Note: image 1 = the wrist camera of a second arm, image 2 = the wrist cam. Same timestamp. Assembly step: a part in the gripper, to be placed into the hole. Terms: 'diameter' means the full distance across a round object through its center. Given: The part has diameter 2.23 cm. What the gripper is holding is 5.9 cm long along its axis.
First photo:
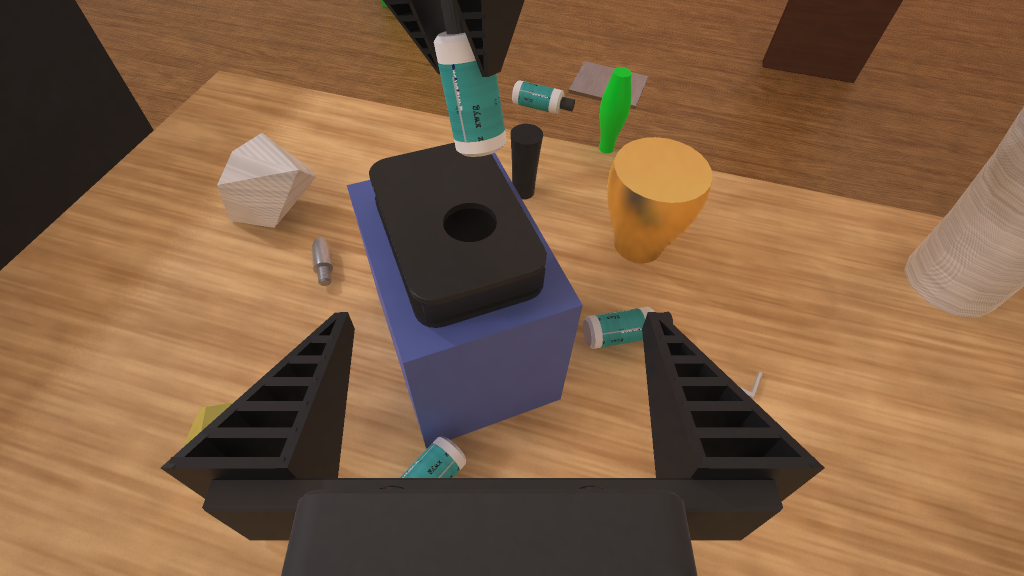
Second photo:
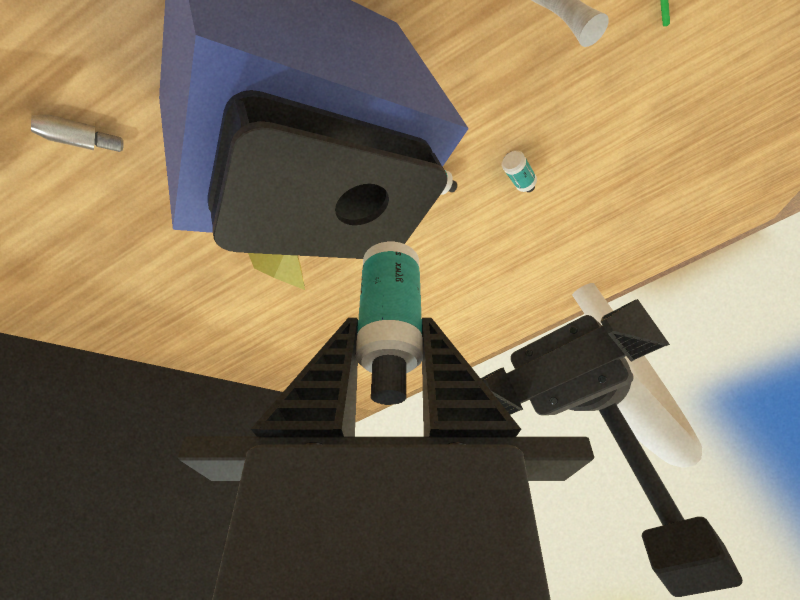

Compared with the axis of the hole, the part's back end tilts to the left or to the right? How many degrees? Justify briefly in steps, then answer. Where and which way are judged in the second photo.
Leading end at [391, 258]
50 mm back along its center line: [389, 370]
If it were straight, that would be at [439, 370]
The difference has a component of 44.9 px to the left
At about 2.99 px/mm, that's 44.9 / 2.99 = 15.0 mm
Its back end leans asin(15.0 / 50) = 17° that way, so its leading end points to the right
=> 17° left
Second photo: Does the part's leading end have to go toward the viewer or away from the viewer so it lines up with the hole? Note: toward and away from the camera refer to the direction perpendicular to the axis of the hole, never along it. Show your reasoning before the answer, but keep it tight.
The second photo: leading end at [391, 258], hole at [362, 205]
The first photo: leading end at [482, 148], hole at [469, 221]
Let g be the gap along the axis, d the offset away from the second photo's camera, and s the offset to the right in the second photo
s ≈ 2.6 mm
In the second photo it looks 23.3 mm out along the axis: 0.75 g + 0.66 d - 0.01 s = 23.3
In the first photo it looks 31.5 mm out along the axis: 0.69 g - 0.62 d - 0.37 s = 31.5
Solving: g = 39.0 mm, d = -9.0 mm
=> Away
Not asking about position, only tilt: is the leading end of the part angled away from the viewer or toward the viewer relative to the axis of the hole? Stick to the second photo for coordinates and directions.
Away
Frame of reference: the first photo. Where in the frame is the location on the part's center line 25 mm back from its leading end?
[471, 90]
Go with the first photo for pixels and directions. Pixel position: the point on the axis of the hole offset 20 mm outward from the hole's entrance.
[468, 191]
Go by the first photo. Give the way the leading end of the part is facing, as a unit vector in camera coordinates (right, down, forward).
[0.14, 0.82, 0.55]
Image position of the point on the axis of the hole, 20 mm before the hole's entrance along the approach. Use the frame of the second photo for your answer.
[375, 237]
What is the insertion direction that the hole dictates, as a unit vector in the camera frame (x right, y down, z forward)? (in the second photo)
[-0.34, -0.82, 0.45]
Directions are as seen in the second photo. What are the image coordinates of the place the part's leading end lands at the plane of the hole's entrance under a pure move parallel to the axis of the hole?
[362, 190]
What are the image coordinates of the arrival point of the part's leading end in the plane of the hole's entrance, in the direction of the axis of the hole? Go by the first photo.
[483, 212]
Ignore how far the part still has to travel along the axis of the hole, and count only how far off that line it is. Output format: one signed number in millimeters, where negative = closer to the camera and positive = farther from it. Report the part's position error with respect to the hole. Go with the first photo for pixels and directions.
6.4
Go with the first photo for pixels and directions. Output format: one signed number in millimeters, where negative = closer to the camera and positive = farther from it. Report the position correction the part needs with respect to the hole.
-6.4
